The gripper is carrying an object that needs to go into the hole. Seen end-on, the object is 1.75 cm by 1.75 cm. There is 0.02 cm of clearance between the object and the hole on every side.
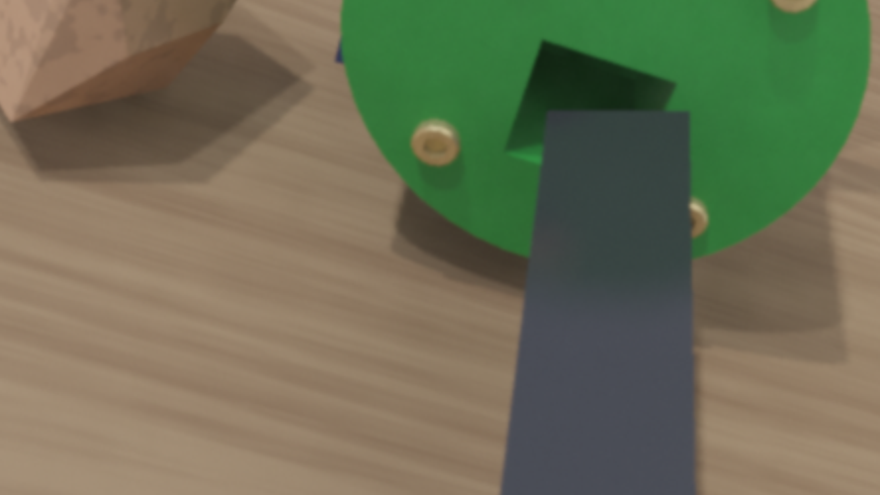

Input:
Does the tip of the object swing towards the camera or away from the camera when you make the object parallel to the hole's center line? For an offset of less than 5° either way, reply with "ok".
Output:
ok

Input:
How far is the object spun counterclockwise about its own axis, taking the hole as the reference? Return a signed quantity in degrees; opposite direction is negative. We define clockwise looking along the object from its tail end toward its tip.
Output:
20

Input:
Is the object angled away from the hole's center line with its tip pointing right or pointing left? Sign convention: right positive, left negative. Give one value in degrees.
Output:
0

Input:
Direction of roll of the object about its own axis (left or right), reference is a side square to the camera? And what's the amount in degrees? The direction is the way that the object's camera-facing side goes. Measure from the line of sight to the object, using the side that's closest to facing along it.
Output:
4° left

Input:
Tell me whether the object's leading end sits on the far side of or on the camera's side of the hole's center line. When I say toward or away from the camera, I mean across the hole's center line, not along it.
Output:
Far side

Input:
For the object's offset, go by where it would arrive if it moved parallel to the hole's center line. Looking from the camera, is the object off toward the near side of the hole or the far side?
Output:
Far side

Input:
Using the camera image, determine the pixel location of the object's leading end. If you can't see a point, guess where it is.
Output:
(620, 170)

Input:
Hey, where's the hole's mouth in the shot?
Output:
(588, 118)

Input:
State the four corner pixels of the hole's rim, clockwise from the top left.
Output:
(541, 38), (677, 83), (631, 191), (502, 152)

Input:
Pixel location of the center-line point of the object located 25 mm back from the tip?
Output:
(614, 297)

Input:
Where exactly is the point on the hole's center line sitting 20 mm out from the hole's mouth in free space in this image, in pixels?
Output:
(580, 211)

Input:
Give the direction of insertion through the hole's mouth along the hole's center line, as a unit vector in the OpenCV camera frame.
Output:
[0.00, -0.68, 0.73]

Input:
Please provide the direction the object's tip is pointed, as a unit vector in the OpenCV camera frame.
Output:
[0.00, -0.68, 0.73]

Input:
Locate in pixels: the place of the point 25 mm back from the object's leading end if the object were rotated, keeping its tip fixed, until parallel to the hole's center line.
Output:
(614, 297)

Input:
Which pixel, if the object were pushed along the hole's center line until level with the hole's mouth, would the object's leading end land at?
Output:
(621, 142)
